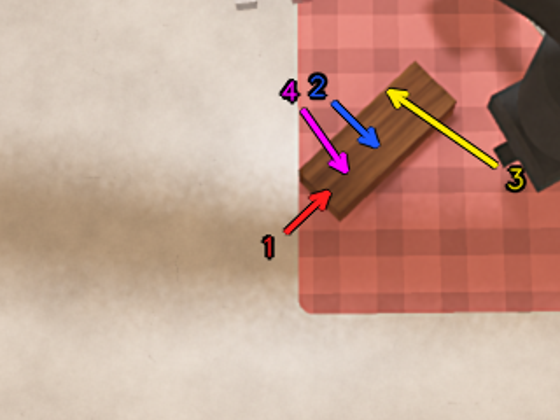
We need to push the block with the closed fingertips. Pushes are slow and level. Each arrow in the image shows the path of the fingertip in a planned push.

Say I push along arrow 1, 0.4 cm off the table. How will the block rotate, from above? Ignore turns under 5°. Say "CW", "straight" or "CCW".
straight
